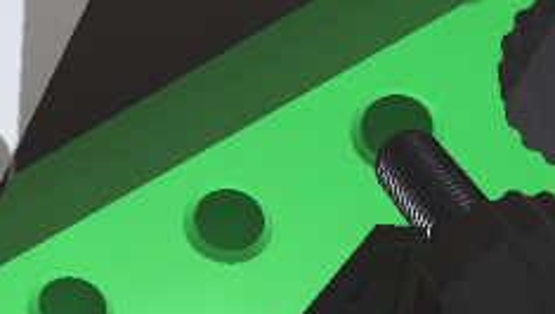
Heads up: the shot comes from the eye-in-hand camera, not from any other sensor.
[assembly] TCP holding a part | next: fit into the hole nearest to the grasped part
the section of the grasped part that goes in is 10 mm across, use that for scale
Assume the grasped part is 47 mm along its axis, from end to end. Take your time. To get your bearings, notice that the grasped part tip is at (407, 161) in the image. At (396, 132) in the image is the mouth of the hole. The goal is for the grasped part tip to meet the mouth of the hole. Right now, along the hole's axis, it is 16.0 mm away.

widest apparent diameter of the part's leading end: 71 px
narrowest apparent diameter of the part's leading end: 62 px

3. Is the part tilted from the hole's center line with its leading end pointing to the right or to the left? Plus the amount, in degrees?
left, 17.8°

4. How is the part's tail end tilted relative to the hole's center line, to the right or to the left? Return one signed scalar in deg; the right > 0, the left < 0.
17.8
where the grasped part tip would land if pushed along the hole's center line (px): (409, 113)

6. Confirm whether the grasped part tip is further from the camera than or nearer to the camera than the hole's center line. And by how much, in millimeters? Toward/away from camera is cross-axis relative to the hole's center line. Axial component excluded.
nearer, 3.1 mm

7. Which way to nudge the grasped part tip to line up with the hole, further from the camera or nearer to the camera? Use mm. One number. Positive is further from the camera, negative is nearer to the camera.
3.1
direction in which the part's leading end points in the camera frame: [-0.29, -0.34, 0.89]
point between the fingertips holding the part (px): (526, 265)

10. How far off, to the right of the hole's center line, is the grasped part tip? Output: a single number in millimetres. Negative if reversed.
1.7

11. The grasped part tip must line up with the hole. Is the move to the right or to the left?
left
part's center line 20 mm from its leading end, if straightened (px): (405, 234)

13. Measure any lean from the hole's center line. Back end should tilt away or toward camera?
away

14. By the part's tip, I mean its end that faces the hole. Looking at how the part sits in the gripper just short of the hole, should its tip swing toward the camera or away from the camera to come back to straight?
Its tip should swing 4.5° toward the camera.
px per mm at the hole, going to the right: 6.8
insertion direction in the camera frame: [0.02, -0.42, 0.91]
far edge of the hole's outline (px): (395, 165)
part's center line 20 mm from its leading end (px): (455, 222)
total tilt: 18.4°
